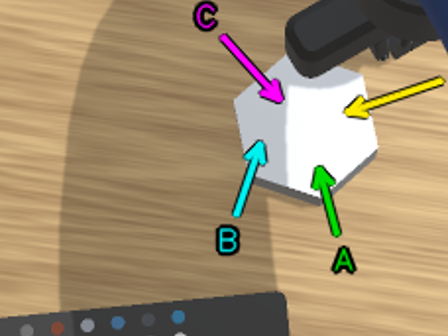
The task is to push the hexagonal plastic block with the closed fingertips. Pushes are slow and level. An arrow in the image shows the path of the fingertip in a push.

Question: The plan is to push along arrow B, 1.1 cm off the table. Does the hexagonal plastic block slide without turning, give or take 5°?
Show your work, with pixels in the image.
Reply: The push goes from [236, 214] to [260, 144].
In the image, it goes mostly up.
The center of mass is at [305, 129].
The push's line passes left of the center of mass.
Pushing up, left of the center of mass, turns it clockwise.
Answer: No.
